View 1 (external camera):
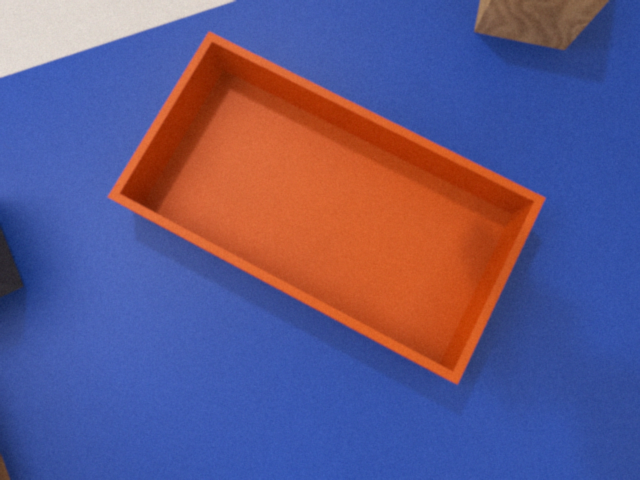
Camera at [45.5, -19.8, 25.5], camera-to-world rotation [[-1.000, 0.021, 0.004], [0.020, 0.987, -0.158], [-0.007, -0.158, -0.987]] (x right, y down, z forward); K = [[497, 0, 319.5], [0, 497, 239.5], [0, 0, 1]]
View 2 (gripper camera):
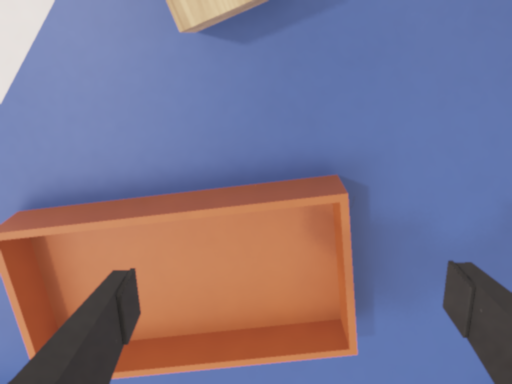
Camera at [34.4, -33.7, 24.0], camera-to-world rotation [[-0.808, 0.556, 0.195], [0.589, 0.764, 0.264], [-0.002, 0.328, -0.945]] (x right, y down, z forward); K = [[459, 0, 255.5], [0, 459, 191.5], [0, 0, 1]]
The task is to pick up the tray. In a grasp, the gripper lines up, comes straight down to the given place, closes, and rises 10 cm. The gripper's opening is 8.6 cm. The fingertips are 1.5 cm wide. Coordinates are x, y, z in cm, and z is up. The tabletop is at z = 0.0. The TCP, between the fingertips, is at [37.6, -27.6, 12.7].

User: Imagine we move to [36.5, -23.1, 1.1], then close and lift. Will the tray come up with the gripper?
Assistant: Yes
